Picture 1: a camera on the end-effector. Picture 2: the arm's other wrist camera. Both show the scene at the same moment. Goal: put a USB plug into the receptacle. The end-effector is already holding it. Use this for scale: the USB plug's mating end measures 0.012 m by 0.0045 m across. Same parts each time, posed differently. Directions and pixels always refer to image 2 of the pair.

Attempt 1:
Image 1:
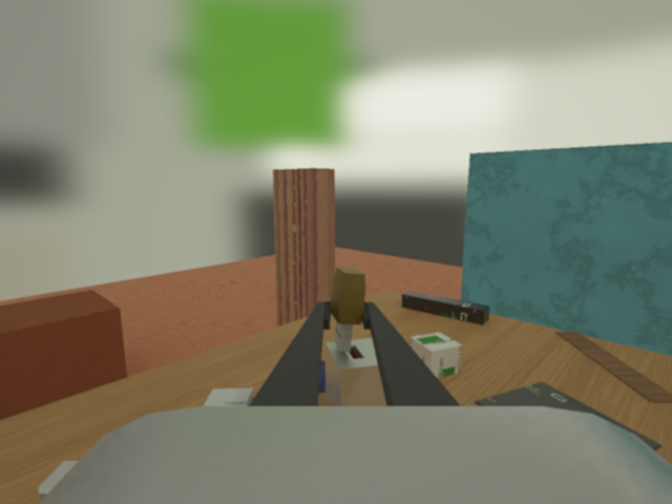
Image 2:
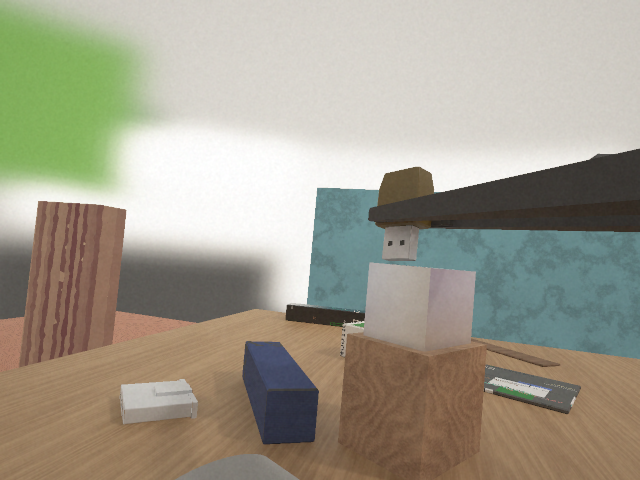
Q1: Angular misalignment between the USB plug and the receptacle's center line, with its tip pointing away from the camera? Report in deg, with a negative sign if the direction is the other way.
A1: -8
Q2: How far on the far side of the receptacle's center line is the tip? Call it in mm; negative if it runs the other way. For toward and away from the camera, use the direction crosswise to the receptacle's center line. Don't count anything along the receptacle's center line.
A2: -2
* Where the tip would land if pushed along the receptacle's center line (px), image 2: [398, 264]
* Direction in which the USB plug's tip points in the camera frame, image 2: [-0.14, 0.97, -0.17]

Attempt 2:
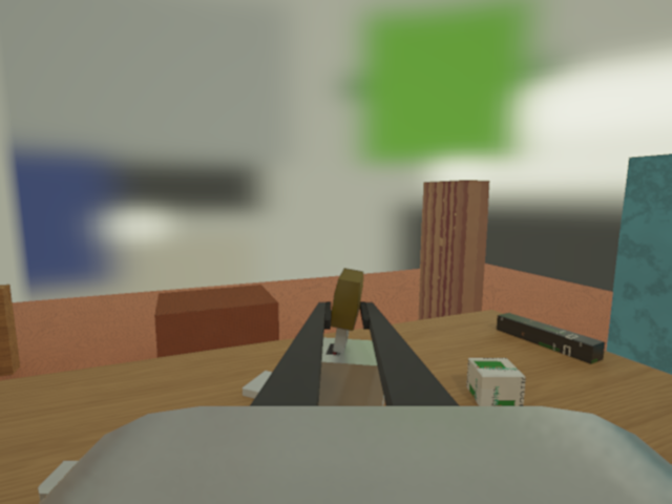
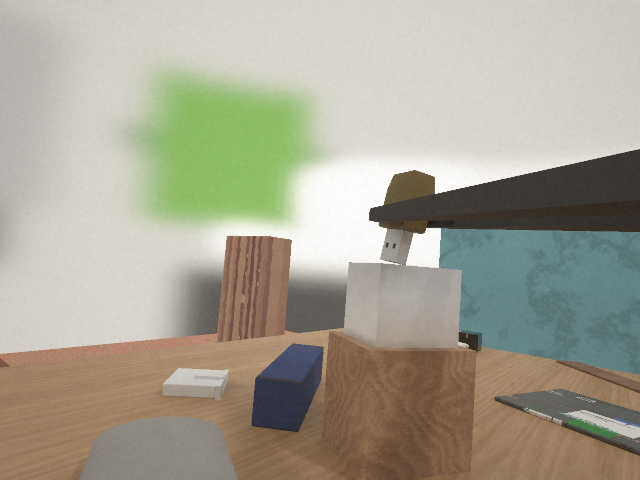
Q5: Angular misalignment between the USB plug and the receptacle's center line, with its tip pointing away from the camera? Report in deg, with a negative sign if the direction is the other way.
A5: 1
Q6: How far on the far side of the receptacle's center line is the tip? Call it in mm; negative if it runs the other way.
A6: 3
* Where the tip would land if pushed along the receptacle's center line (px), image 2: [392, 265]
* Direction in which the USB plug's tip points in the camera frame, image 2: [-0.25, 0.97, -0.03]
